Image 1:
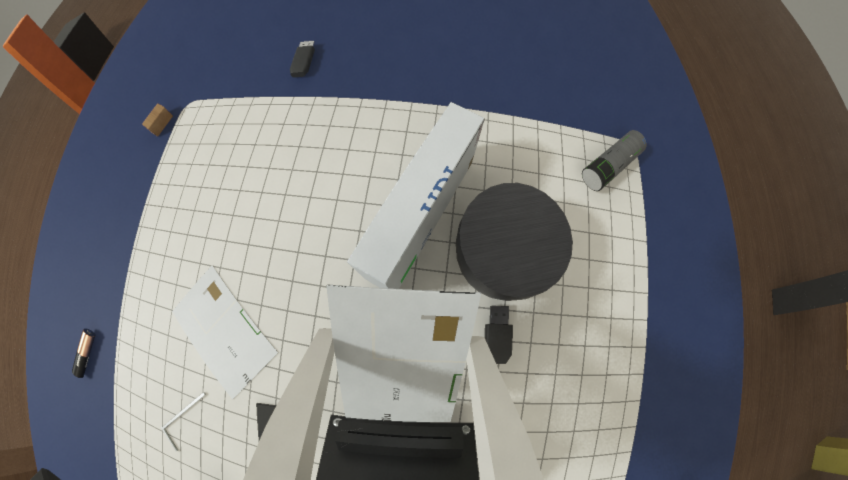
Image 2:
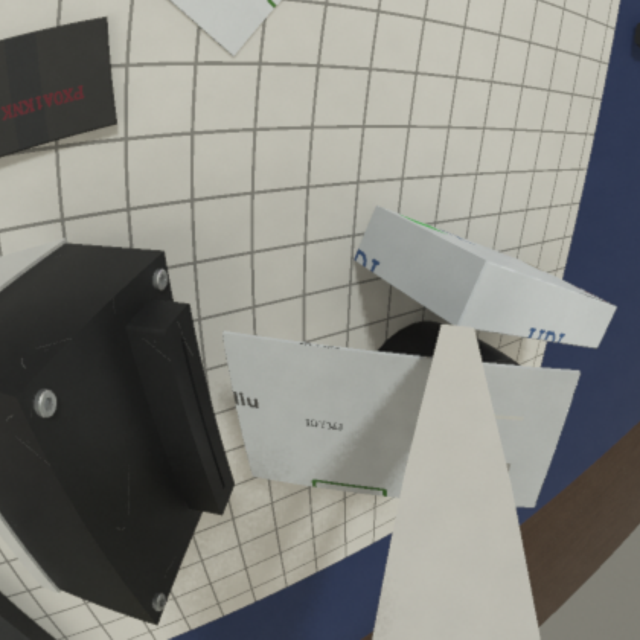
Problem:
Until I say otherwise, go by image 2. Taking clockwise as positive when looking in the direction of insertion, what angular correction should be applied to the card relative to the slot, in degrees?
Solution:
2.2°

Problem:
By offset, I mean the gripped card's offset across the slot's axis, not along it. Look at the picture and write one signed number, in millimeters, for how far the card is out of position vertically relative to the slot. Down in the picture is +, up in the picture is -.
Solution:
-4.1 mm

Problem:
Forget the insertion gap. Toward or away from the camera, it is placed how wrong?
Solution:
Too far away from the camera

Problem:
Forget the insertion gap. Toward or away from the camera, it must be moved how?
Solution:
Toward the camera

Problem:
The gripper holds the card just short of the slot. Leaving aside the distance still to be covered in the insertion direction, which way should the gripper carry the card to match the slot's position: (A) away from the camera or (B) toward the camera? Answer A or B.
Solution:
B

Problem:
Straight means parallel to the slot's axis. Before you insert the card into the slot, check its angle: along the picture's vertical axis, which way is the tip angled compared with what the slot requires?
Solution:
Up
